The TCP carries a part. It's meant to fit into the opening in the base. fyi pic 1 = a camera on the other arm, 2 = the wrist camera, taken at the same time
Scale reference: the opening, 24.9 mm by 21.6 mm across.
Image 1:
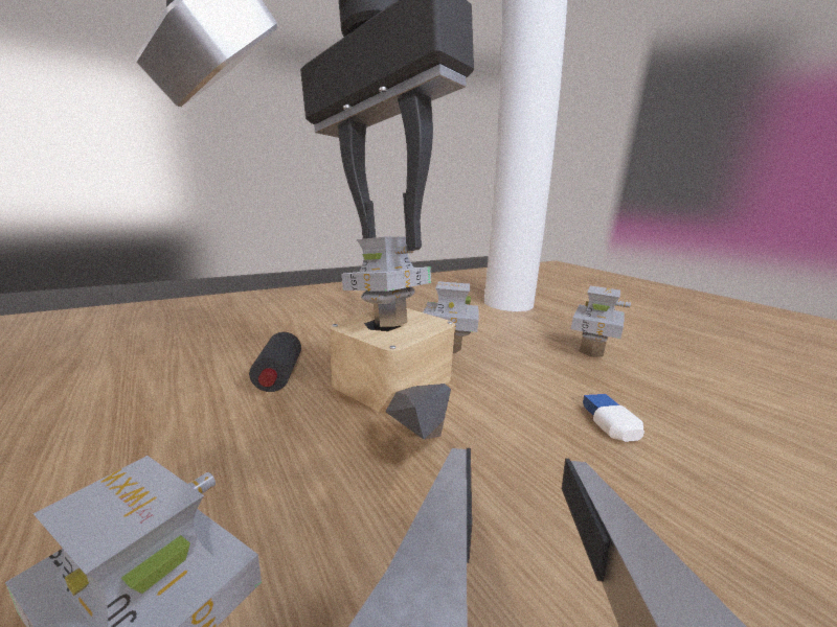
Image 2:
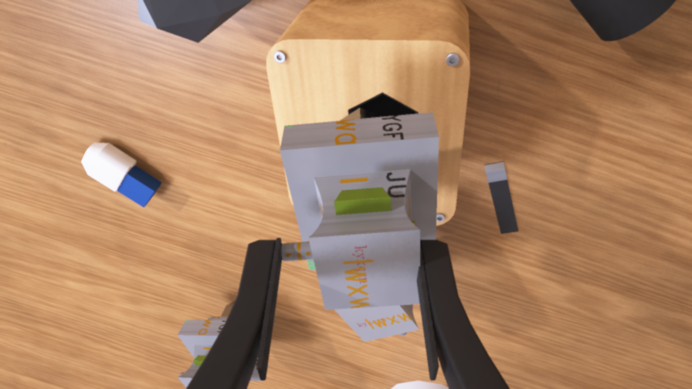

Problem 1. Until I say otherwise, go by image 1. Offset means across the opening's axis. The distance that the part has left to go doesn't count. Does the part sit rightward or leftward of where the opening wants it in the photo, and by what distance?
Rightward, 6.2 mm
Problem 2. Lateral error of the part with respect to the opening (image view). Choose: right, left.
Right
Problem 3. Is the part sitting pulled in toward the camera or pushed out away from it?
Pulled in toward the camera, 3.2 mm.
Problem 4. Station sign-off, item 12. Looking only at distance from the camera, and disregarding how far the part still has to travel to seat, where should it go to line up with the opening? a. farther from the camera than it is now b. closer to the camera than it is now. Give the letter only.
a
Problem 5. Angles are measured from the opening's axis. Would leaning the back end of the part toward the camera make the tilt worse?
No
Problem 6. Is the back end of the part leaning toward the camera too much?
No
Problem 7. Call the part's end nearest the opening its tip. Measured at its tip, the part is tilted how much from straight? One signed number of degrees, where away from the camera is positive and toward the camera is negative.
-9°
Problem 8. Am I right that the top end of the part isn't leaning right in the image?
Yes
